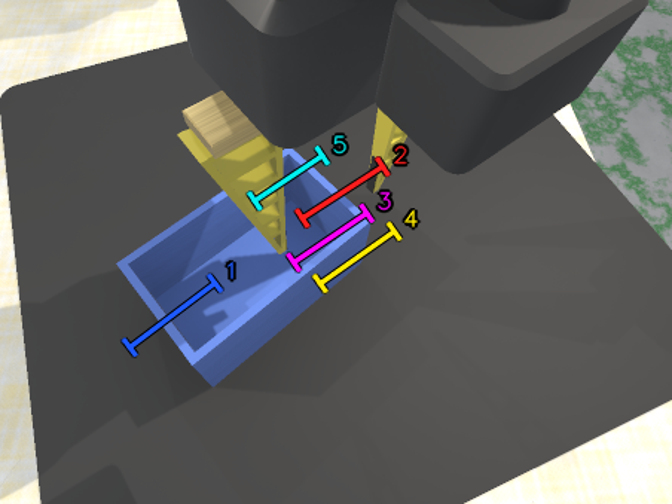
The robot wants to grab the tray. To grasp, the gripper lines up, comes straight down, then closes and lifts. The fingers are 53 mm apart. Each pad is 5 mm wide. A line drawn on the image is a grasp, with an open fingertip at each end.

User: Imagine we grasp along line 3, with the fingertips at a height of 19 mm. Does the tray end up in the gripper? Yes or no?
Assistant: Yes
